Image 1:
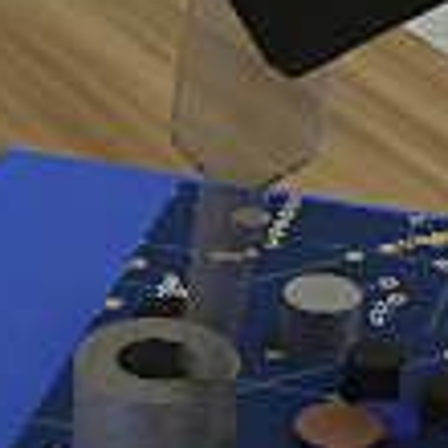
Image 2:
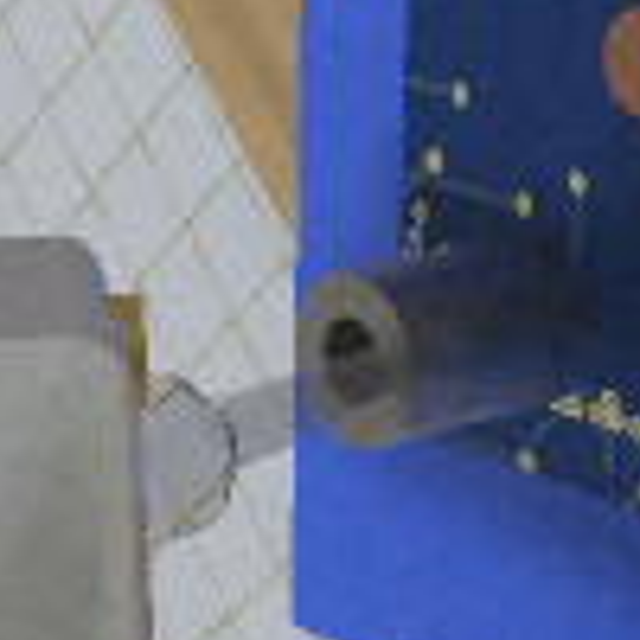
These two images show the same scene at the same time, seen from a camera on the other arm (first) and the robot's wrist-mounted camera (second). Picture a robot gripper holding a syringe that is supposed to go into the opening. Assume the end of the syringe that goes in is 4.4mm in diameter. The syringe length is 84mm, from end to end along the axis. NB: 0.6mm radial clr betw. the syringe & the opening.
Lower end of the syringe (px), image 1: (203, 364)
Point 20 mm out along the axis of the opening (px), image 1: (171, 93)
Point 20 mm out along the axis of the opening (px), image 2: (99, 421)
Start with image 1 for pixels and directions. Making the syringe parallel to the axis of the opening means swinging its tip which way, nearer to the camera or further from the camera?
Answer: Nearer
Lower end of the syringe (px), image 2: (383, 375)
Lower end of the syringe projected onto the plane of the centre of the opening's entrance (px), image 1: (203, 368)
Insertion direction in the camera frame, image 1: [0.01, 0.80, 0.60]
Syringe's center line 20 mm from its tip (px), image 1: (248, 108)
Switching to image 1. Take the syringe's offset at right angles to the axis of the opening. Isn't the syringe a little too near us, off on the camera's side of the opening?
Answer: Yes
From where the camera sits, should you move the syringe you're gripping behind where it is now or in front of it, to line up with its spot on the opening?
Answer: Behind
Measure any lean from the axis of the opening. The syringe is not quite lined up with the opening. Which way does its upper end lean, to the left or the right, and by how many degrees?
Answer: To the right, 5°
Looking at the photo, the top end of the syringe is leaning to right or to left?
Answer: right
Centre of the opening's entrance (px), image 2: (351, 361)
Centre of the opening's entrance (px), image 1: (156, 359)
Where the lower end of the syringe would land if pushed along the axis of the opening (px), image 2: (387, 374)
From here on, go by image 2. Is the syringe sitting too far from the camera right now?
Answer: No
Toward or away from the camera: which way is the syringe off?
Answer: Toward the camera
